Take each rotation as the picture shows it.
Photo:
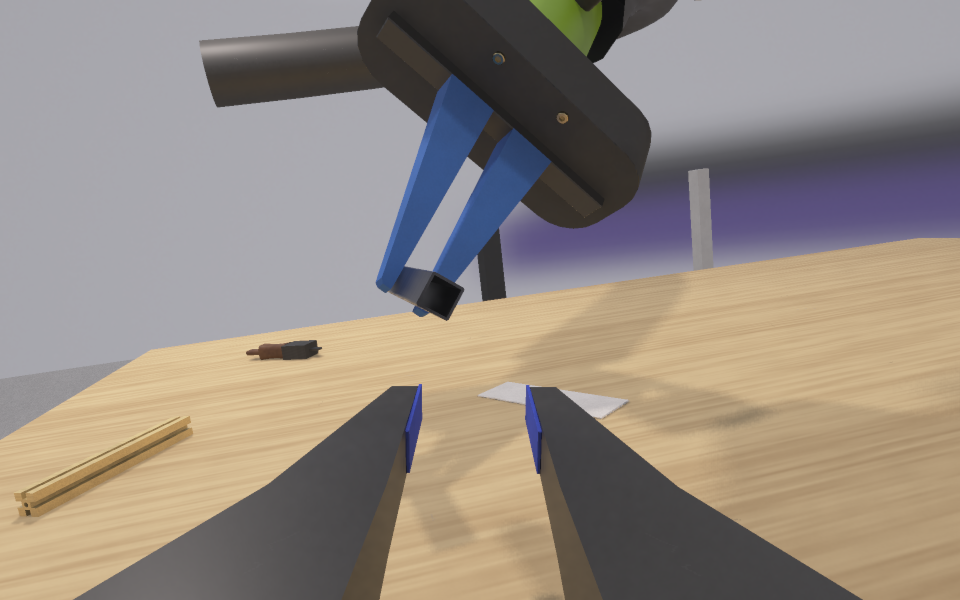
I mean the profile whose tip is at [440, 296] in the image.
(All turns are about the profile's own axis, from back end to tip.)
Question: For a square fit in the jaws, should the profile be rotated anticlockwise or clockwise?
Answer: Clockwise
